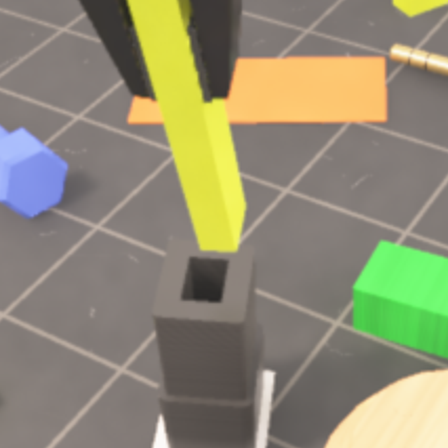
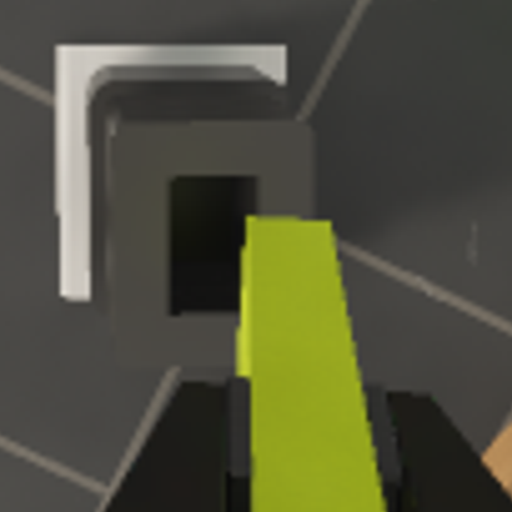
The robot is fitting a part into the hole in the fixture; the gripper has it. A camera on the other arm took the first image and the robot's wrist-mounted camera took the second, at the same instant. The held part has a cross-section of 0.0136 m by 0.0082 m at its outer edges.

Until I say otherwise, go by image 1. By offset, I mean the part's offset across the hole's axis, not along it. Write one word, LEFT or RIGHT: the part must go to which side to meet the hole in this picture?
LEFT
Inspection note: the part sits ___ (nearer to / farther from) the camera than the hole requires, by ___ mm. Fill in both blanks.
Nearer to, 2 mm
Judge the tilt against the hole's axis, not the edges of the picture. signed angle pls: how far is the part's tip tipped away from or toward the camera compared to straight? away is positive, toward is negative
+7°
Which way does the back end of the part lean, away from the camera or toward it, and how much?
Toward the camera, 7 degrees.
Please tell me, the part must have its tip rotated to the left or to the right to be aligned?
To the left.
